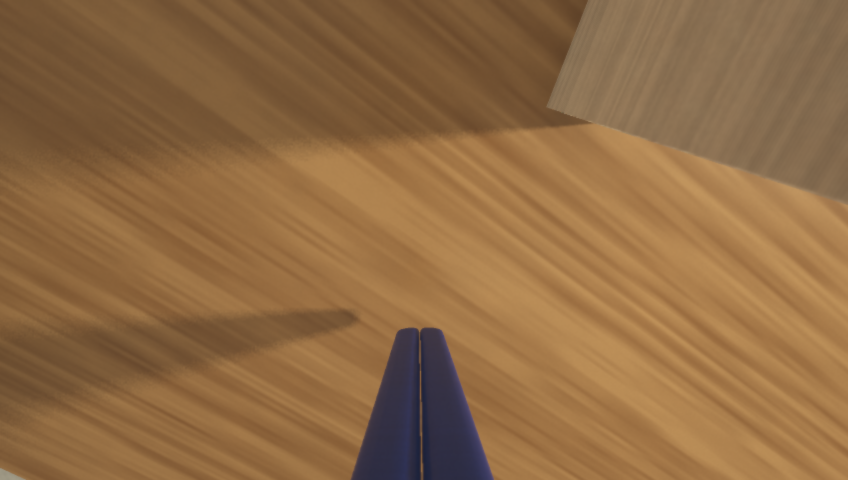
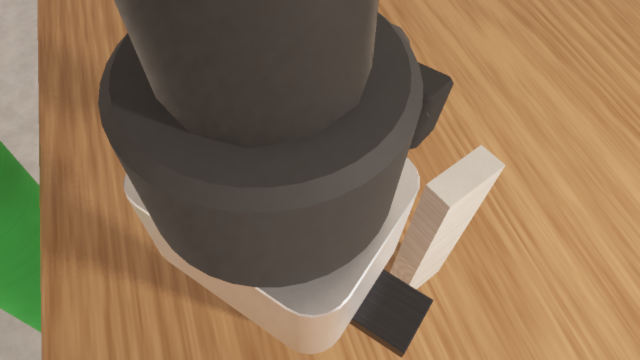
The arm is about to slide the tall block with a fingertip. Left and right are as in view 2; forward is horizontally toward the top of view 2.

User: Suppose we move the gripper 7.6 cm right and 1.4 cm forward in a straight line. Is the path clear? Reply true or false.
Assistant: false
